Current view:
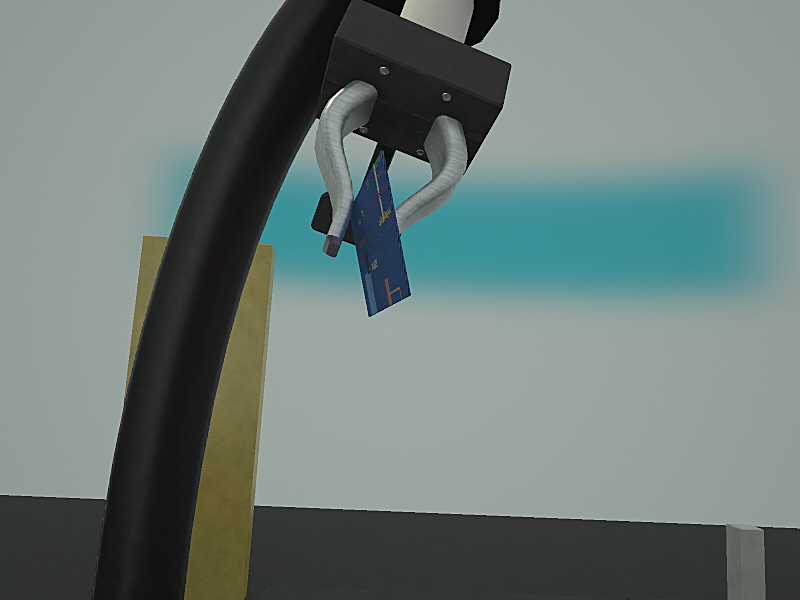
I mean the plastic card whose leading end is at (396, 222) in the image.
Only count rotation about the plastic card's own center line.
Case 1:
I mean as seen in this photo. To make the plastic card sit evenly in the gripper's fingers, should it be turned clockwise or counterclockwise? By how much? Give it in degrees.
30 degrees clockwise

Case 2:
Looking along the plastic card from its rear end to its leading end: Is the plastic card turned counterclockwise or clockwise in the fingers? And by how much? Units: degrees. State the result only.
30 degrees clockwise
